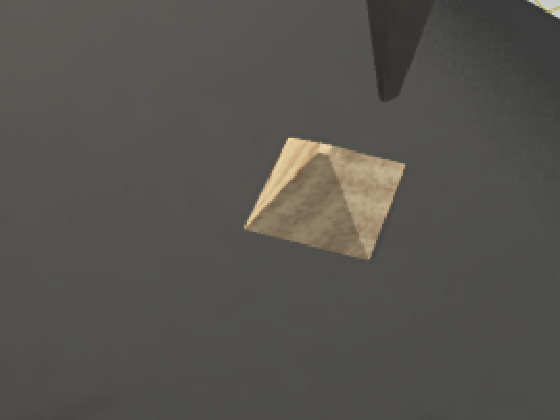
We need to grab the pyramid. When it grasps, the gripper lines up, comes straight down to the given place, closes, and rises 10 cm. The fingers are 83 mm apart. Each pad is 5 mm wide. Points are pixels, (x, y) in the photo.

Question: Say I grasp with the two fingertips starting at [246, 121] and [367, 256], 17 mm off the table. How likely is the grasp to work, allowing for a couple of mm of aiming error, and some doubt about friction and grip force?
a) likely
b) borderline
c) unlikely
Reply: c
